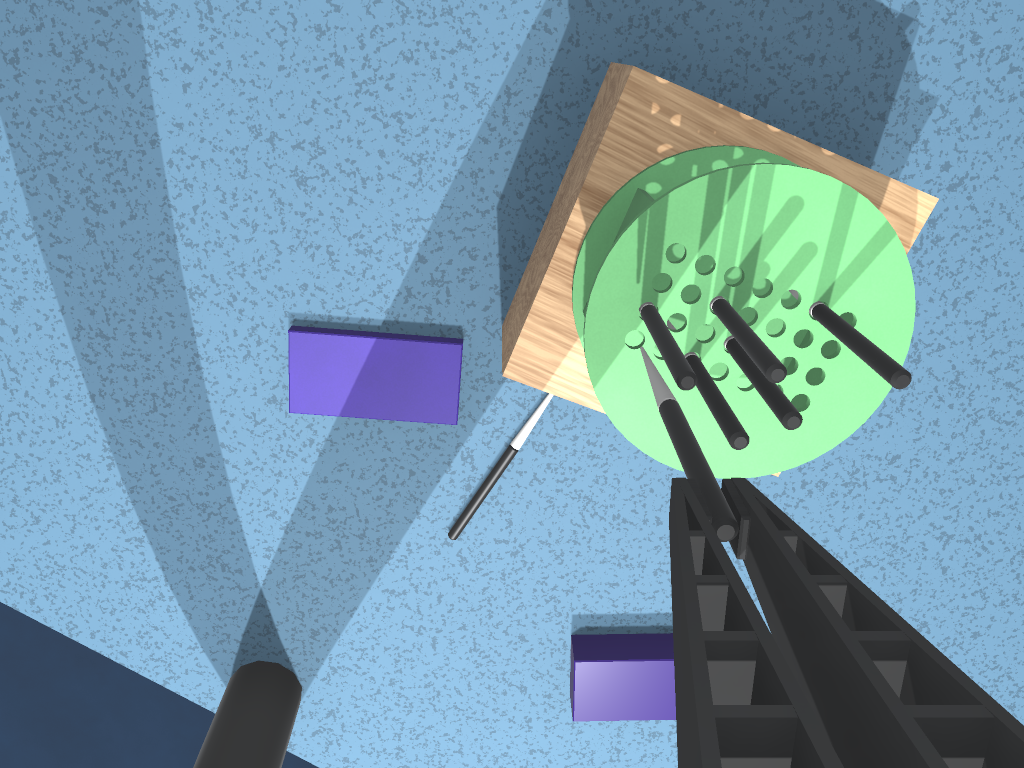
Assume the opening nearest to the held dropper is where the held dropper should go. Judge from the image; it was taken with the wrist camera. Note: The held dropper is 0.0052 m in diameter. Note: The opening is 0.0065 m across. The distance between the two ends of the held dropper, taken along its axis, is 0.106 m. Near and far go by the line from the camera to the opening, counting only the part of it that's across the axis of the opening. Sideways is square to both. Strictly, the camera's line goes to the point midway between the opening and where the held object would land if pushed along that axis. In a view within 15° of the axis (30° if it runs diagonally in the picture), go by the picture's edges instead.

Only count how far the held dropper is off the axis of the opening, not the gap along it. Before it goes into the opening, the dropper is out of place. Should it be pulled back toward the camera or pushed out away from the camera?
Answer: Pushed out
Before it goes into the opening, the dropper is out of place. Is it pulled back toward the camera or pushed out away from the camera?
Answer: Pulled back
